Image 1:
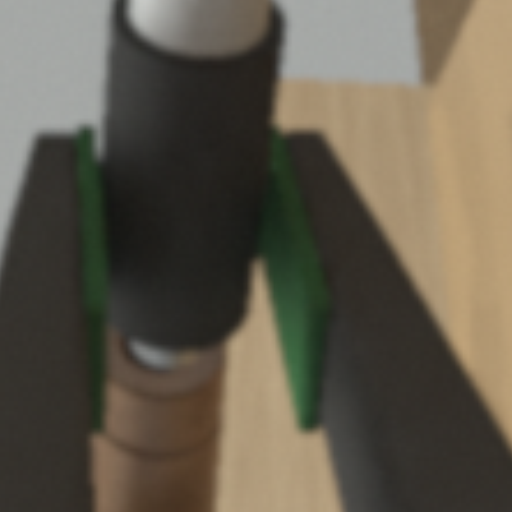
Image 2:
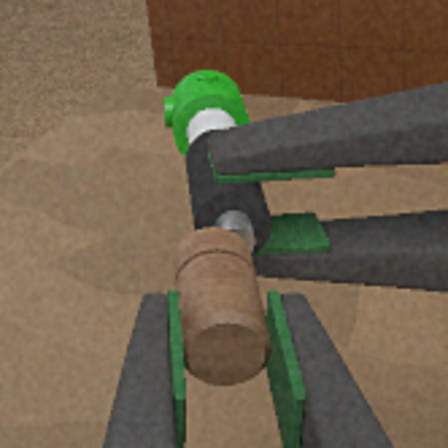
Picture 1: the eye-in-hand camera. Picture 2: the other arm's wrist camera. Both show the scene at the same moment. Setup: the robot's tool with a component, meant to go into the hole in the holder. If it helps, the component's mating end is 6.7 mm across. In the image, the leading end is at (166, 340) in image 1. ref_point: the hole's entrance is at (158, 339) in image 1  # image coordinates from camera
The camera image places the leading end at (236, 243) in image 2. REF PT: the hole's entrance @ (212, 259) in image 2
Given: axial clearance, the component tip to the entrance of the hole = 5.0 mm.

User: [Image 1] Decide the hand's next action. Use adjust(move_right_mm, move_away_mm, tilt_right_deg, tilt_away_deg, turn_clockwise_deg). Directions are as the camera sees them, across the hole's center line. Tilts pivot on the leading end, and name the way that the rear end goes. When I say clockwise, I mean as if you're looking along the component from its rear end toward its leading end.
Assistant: adjust(-0.7, 4.7, -2, 0, 0)
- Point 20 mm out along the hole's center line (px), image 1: (166, 172)
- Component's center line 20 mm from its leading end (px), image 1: (183, 164)
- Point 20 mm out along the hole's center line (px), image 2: (203, 200)
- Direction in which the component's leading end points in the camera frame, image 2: [0.00, 0.34, -0.94]
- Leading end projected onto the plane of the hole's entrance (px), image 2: (240, 259)
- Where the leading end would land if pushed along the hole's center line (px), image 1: (164, 380)
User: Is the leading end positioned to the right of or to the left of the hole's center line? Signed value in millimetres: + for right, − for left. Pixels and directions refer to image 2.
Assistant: 4.7
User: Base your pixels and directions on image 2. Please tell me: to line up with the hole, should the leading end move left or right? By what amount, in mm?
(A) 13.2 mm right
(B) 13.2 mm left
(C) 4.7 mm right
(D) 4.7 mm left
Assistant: D
